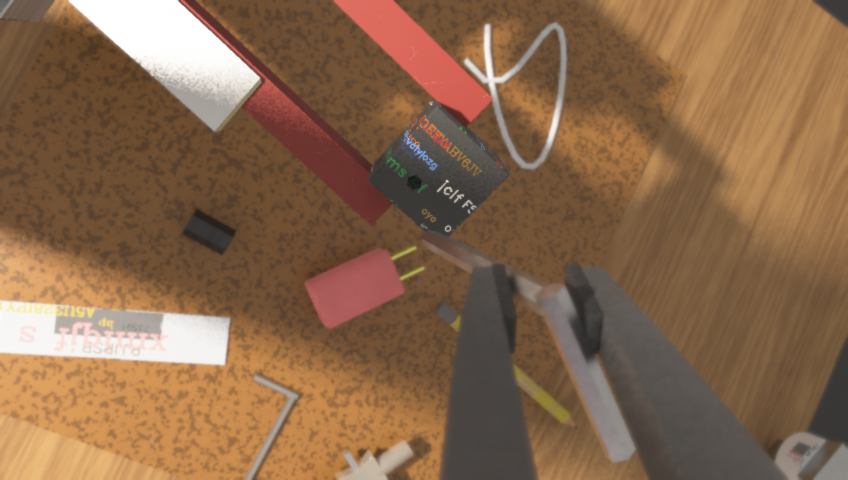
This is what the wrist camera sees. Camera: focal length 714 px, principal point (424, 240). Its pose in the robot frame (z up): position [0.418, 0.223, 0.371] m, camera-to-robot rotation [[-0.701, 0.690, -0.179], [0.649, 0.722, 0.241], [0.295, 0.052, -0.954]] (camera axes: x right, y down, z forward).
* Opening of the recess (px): (414, 182)
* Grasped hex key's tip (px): (430, 238)
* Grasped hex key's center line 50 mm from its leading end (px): (504, 277)
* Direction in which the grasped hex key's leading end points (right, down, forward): [-0.23, -0.13, 0.96]
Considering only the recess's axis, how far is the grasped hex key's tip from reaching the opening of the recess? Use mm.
Can't tell exactly when looking along the axis: about 48 to 70 mm. A side view would settle it.
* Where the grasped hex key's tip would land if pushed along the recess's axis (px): (426, 186)
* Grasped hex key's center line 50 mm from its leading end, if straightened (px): (437, 330)
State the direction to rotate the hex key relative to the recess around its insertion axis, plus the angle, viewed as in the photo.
counterclockwise, 22.4°
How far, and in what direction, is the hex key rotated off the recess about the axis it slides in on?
22.4 degrees clockwise
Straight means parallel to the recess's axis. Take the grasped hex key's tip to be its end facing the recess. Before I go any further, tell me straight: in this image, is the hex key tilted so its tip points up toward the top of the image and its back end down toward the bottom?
No
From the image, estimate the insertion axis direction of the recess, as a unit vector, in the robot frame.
[-0.37, 0.00, -0.93]
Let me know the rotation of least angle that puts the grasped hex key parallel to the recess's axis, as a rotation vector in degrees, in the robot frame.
[1, 16, 0]
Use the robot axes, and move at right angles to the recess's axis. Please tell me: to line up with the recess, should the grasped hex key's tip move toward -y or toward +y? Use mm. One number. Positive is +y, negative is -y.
-3.3
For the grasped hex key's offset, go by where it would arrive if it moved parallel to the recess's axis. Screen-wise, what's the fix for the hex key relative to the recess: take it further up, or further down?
Take it further up on the screen.
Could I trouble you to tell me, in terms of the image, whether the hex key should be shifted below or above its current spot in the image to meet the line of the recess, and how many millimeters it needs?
Above, 1.2 mm
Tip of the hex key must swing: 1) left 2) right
2
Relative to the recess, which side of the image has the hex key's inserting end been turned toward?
Left
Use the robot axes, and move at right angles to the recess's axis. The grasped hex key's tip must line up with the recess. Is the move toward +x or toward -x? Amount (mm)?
+x, 1.8 mm
